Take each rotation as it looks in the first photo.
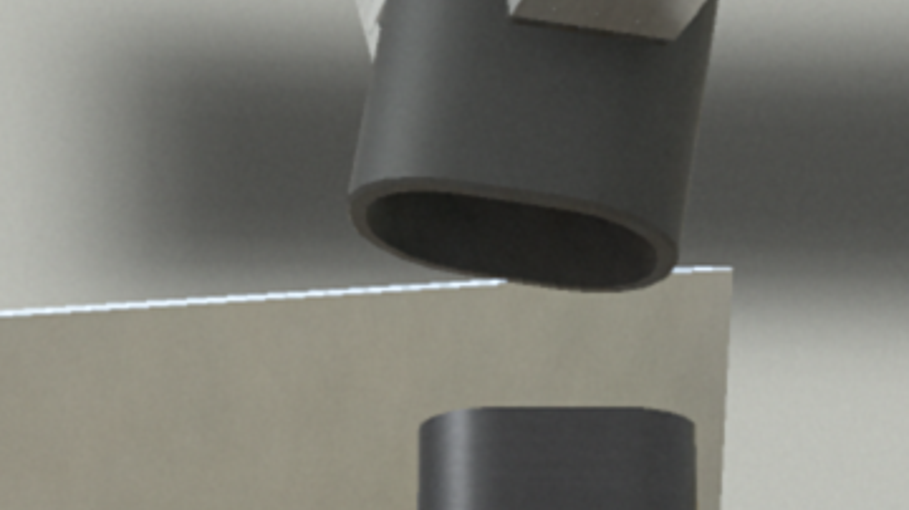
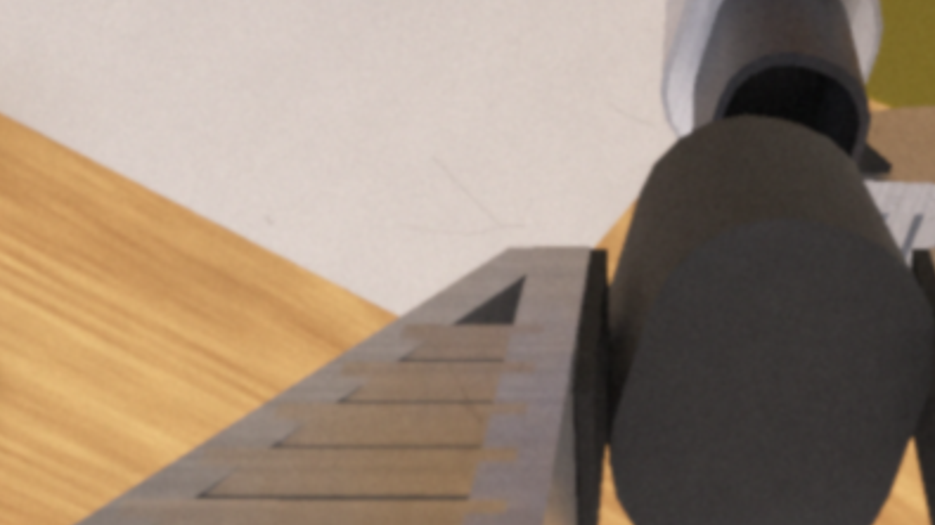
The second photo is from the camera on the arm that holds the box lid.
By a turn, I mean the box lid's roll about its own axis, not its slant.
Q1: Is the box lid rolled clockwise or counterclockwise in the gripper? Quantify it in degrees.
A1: counterclockwise, 17 degrees

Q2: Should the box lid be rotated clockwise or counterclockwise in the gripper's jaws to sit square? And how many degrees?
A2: clockwise, 17 degrees
